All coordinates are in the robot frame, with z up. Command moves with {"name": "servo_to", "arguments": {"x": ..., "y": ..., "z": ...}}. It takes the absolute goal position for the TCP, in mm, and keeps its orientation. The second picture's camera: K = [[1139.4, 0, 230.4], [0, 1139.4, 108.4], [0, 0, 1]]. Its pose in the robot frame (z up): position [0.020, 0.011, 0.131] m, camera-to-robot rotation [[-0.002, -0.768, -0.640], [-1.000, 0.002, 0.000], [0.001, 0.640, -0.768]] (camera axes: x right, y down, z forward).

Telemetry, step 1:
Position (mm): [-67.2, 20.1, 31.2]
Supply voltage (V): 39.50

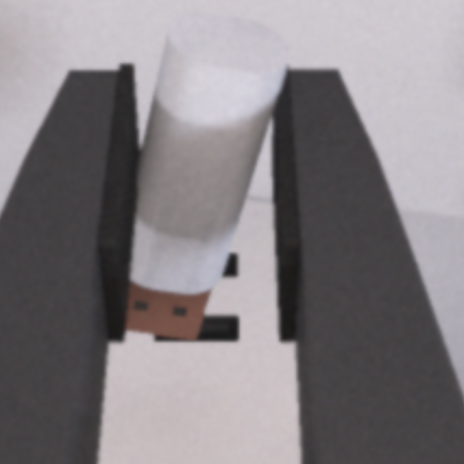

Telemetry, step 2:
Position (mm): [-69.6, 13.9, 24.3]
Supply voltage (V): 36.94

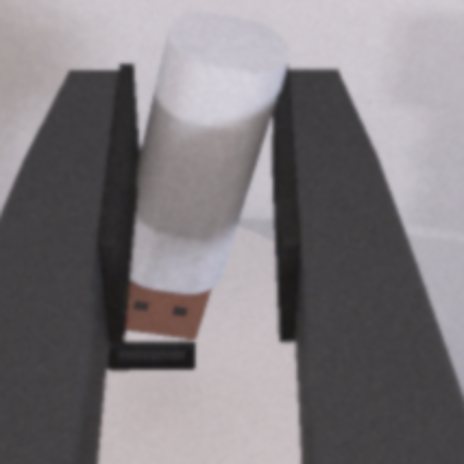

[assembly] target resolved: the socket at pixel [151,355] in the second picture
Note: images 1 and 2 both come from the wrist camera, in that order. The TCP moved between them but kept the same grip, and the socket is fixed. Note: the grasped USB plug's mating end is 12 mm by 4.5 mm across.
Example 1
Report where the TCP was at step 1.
[-67.2, 20.1, 31.2]

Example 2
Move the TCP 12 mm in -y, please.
{"name": "servo_to", "arguments": {"x": -69.6, "y": 1.9, "z": 24.3}}

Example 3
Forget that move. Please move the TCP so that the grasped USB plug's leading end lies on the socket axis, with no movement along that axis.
{"name": "servo_to", "arguments": {"x": -69.6, "y": 14.6, "z": 23.9}}
